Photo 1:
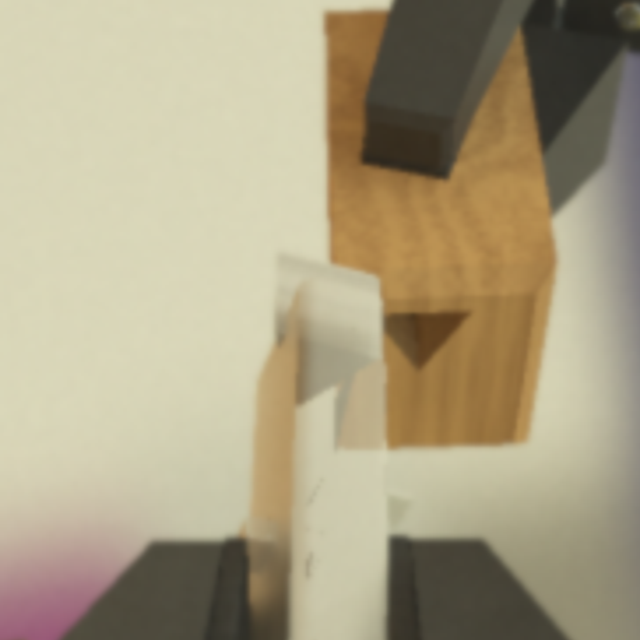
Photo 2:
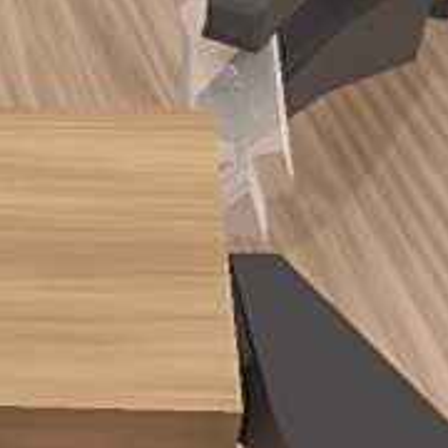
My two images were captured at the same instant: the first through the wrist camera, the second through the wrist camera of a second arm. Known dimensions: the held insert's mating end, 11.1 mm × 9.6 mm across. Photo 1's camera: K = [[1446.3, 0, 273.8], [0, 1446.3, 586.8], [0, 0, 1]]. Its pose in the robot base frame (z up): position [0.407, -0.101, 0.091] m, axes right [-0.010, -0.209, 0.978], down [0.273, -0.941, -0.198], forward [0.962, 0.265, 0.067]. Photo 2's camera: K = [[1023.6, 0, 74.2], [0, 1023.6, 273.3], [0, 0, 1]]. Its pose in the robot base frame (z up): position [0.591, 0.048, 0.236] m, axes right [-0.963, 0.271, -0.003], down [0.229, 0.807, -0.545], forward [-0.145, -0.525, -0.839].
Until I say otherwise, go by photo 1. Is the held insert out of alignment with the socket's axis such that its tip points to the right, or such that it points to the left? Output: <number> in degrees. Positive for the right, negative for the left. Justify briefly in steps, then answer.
Tip at (318, 284)
30 mm back along its center line: (314, 507)
If it were straight, that would be at (326, 516)
The difference has a component of 10.4 px to the left
At about 10.77 px/mm, that's 10.4 / 10.77 = 1.0 mm
Its back end leans asin(1.0 / 30) = 2° that way, so its tip points to the right
So: 2
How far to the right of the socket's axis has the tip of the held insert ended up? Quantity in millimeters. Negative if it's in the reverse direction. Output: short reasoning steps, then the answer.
Tip at (318, 284), socket at (420, 333)
Gap along the axis ≈ 6.2 mm
Pushed straight in, it lands at (316, 242)
Its miss has a component of 97.9 px to the left
Scale that way ≈ 9.03 px/mm
Offset = 97.9 / 9.03 = 10.8 mm
So: -10.8
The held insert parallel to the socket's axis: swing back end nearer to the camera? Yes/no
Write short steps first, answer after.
If it were straight, the held insert would be seen about 45° from end-on
It's seen about 42° from end-on
Its back end leans 45 - 42 = 3° nearer to the camera, so its tip points further from the camera
So: no
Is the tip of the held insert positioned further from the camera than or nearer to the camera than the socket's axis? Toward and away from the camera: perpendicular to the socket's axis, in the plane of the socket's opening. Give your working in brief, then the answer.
Photo 1: tip at (318, 284), socket at (420, 333)
Photo 2: tip at (237, 220), socket at (143, 186)
Let g be the gap along the axis, d the offset away from photo 1's camera, and s the offset to the right in photo 1
s ≈ -10.8 mm
In photo 1 it looks -6.1 mm out along the axis: 0.73 g + 0.68 d + 0.03 s = -6.1
In photo 2 it looks 14.0 mm across the axis (right is positive): -0.99 d + 0.11 s = 14.0
Solving: g = 6.4 mm, d = -15.3 mm
So: nearer
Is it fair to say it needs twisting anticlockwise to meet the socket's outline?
Yes
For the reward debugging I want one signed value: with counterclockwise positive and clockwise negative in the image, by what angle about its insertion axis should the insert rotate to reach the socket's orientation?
20°
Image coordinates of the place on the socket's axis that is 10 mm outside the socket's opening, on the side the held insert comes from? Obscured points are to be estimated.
(426, 399)
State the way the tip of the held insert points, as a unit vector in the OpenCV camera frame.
[0.03, -0.81, 0.58]
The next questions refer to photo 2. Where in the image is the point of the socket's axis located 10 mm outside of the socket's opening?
(142, 141)
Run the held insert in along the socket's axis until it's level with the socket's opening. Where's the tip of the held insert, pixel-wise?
(241, 249)
